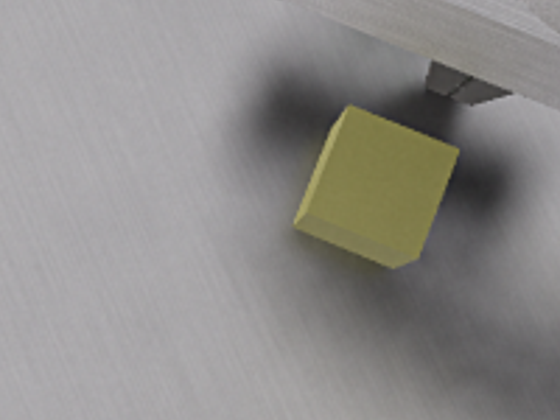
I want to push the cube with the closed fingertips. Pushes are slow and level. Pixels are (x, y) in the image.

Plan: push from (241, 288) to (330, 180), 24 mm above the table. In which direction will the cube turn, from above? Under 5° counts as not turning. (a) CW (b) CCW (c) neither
a
